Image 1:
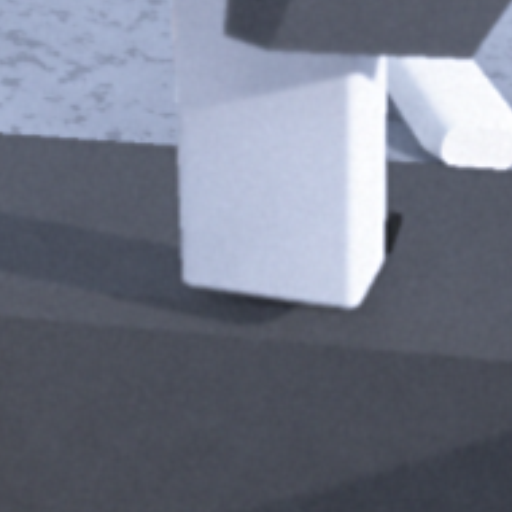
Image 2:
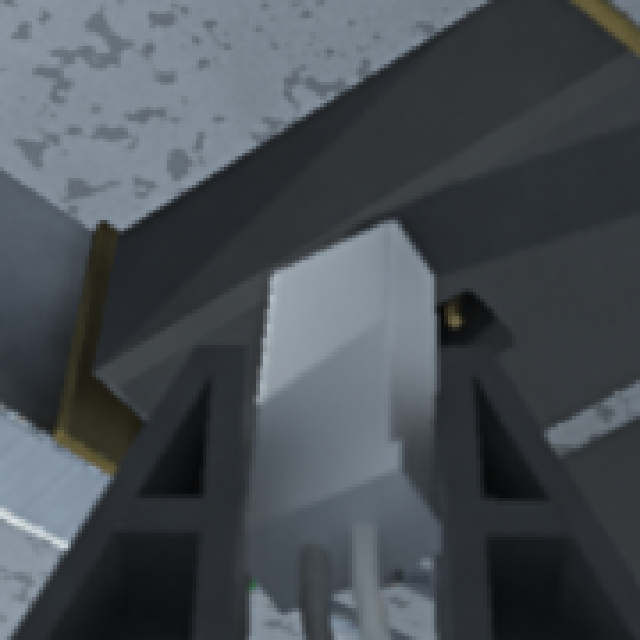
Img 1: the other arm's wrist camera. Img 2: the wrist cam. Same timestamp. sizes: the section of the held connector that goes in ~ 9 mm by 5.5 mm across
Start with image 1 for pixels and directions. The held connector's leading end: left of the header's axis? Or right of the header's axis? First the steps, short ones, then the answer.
Tip at (283, 273), header at (313, 227)
Gap along the axis ≈ 1.5 mm
Pushed straight in, it lands at (284, 300)
Its miss has a component of 29.5 px left
Scale that way ≈ 19.06 px/mm
Offset = 29.5 / 19.06 = 1.5 mm
Answer: Left
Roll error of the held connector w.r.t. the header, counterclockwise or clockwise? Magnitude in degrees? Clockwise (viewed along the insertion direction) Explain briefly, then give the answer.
Across its tip, its midline runs from (199, 260) to (370, 285)
Matched to the header, that would run from (196, 266) to (373, 280)
So it's rolled about 7° clockwise
Answer: Clockwise, 7°
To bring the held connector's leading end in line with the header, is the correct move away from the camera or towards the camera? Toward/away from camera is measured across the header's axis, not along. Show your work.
Image 1: tip at (283, 273), header at (313, 227)
Image 2: tip at (353, 276), header at (437, 347)
Let g be the gap along the axis, d the offset away from image 1's camera, and s the offset to the right in image 1
s ≈ -1.5 mm
In image 1 it looks -2.3 mm out along the axis: 0.91 g + 0.41 d = -2.3
In image 2 it looks -5.0 mm across the axis (right is positive): 0.68 d - 0.73 s = -5.0
Solving: g = 1.5 mm, d = -9.0 mm
Answer: Away
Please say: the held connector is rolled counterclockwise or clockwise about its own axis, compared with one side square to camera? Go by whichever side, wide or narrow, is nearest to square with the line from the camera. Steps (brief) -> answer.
Across its tip, its midline runs from (199, 260) to (370, 285)
Square to the camera, that would run from (194, 274) to (373, 271)
So it's rolled about 18° clockwise
Answer: Clockwise
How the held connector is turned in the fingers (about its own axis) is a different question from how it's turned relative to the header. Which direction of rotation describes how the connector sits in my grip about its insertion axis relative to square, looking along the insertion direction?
Counterclockwise
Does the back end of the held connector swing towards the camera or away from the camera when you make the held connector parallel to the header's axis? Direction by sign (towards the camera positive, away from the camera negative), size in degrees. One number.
-4
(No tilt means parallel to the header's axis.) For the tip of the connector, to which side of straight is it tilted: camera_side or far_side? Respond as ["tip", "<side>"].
["tip", "far_side"]
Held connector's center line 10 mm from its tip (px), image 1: (281, 89)
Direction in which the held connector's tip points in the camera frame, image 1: [0.01, 0.89, 0.46]
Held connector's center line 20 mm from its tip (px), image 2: (341, 509)
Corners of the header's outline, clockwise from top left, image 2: (354, 352), (469, 286), (521, 342), (406, 405)
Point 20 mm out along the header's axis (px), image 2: (454, 596)
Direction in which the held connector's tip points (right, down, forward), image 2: [0.06, -0.42, 0.91]
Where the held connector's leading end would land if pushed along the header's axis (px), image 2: (353, 260)
